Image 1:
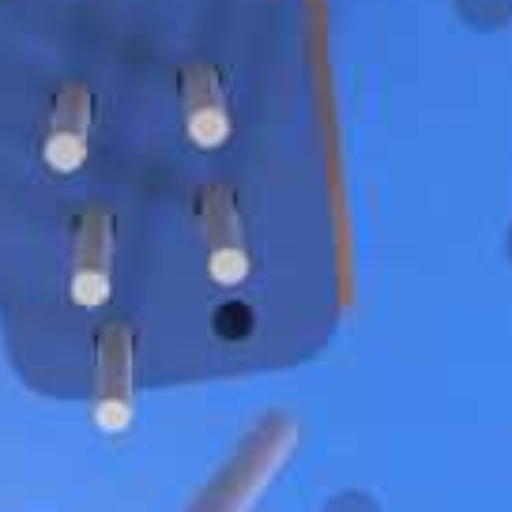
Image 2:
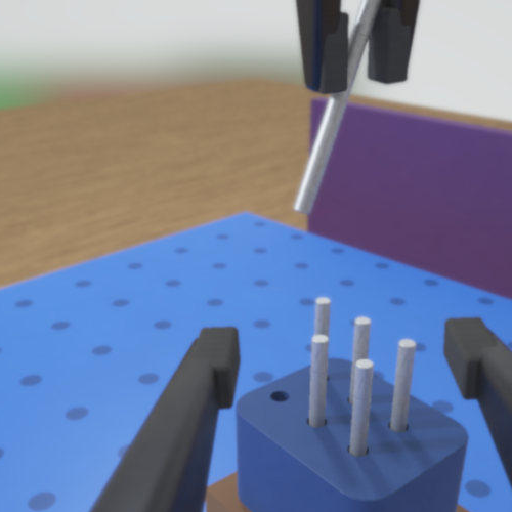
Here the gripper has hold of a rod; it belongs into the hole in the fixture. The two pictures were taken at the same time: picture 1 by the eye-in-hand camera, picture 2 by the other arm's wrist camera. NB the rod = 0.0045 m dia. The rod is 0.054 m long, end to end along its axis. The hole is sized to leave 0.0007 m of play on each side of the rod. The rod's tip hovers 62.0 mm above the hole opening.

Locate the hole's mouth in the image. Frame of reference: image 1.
(233, 321)

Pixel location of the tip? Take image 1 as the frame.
(275, 430)

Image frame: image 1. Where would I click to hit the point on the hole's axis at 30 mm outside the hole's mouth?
(247, 403)

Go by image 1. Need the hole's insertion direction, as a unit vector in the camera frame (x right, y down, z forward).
[0.04, -0.42, 0.90]

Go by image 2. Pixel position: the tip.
(301, 211)

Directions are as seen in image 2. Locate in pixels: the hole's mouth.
(279, 396)

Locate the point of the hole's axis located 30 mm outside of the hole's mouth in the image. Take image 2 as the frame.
(281, 308)

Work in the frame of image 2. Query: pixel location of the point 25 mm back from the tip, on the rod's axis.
(333, 114)

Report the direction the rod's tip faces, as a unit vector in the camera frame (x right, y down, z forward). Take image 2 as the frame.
[-0.32, 0.92, 0.23]

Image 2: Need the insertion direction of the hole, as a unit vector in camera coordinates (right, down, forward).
[-0.03, 0.89, 0.44]

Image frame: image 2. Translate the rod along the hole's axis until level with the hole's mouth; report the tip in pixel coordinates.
(296, 413)

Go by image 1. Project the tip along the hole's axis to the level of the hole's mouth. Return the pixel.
(238, 251)

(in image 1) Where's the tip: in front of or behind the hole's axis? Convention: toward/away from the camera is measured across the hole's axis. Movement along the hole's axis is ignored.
In front

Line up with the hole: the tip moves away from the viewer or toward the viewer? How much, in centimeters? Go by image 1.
1.0 cm away

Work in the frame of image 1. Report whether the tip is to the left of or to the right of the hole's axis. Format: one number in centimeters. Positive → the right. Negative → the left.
+0.2

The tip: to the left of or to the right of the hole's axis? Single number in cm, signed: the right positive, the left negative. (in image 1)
+0.2

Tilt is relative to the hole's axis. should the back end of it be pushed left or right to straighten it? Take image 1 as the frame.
right
